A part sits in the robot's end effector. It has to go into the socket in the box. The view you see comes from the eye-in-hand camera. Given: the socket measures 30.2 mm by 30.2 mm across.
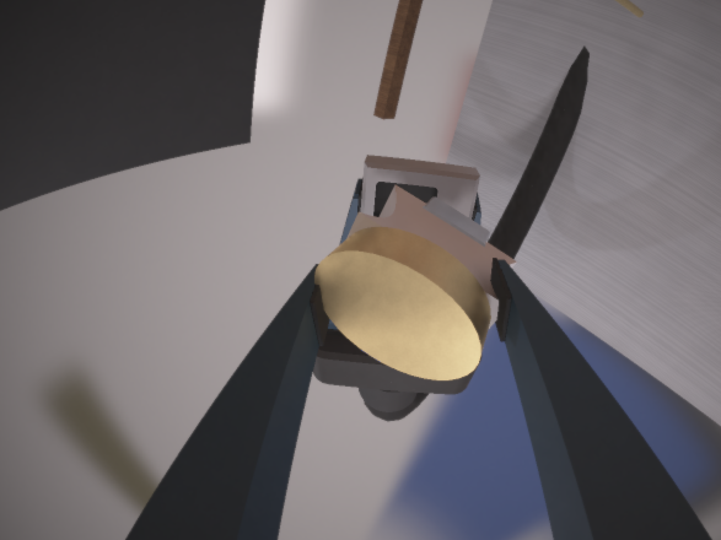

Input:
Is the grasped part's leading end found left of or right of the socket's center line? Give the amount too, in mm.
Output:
Right, 18.9 mm

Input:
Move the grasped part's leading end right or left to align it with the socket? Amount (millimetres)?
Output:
Left, 18.9 mm

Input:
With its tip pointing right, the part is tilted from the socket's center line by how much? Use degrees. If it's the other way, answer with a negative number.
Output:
19

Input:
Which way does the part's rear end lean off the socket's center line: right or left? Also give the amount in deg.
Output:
Left, 19°

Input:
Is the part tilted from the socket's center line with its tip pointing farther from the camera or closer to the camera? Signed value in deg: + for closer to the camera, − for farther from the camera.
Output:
-4

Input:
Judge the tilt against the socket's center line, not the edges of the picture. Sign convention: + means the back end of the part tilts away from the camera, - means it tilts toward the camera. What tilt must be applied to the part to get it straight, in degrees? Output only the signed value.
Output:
+4

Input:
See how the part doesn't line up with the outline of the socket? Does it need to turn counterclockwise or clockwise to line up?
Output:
counterclockwise

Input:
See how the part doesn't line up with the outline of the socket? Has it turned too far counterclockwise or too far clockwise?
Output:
clockwise

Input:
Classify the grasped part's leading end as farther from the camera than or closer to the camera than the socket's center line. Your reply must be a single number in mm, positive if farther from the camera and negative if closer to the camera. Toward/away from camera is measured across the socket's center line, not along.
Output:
2.8

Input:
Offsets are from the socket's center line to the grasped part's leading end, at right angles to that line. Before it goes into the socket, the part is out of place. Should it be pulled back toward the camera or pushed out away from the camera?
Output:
Pulled back

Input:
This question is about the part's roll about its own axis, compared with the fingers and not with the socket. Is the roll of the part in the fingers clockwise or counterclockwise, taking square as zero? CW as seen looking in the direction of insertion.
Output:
Clockwise

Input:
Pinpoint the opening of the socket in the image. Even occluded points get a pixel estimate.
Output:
(403, 212)

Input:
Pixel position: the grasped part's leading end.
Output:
(446, 238)

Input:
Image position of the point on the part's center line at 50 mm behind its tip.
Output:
(409, 296)

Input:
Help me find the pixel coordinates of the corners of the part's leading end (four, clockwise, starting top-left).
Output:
(434, 196), (489, 231), (457, 277), (406, 244)

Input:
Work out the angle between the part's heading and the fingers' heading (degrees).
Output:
19°

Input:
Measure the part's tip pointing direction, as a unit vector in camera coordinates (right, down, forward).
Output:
[0.32, -0.46, 0.83]

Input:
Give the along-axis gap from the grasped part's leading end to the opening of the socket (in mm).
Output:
26.5 mm

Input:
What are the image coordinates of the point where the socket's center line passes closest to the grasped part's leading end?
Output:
(403, 236)
